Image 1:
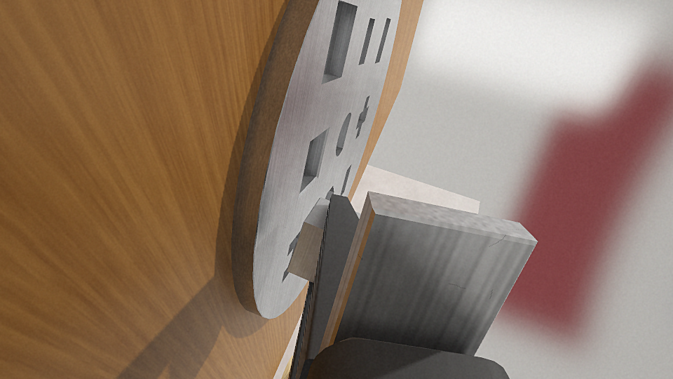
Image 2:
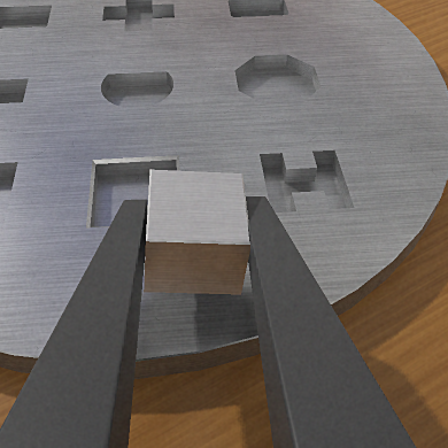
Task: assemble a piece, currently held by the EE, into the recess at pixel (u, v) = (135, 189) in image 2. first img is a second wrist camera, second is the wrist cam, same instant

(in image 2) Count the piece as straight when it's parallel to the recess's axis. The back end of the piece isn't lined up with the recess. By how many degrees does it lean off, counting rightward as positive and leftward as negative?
+6°
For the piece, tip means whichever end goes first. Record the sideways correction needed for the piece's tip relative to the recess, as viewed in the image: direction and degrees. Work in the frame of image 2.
Right, 6°
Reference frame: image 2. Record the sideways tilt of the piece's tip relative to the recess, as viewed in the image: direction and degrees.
Left, 6°
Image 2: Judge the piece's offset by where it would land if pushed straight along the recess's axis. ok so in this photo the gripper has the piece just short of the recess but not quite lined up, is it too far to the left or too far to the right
too far to the right
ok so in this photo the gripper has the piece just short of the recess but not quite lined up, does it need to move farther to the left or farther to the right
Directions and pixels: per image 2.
farther to the left
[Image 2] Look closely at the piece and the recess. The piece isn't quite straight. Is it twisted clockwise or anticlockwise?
clockwise
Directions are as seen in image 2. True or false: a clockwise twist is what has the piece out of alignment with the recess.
True
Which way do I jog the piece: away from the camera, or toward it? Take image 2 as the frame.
away
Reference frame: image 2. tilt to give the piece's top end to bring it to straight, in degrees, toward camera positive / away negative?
+3°
